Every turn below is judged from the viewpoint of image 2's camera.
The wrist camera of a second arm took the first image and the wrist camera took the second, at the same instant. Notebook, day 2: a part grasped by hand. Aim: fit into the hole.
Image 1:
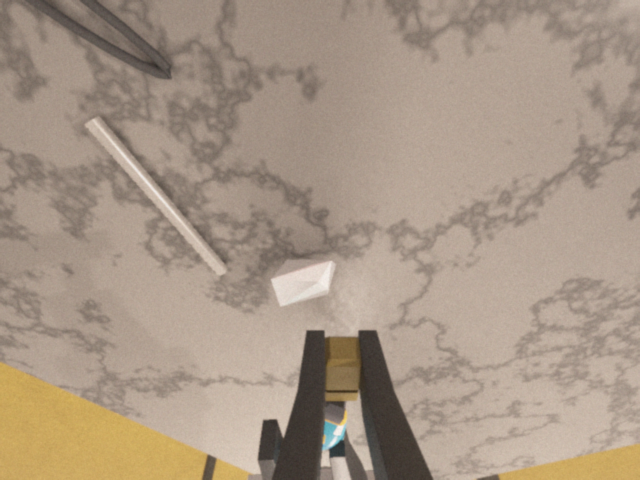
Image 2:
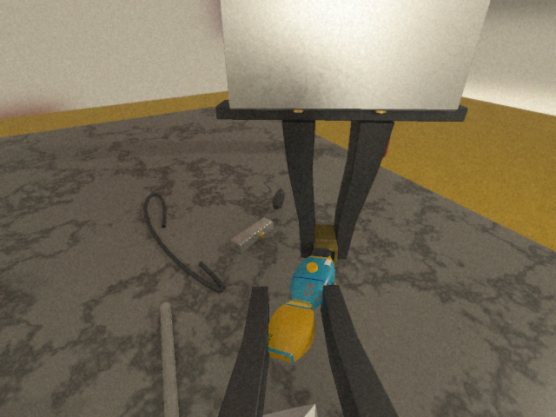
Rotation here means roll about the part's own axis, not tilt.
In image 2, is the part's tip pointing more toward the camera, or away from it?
away
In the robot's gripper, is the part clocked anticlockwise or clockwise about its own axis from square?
anticlockwise
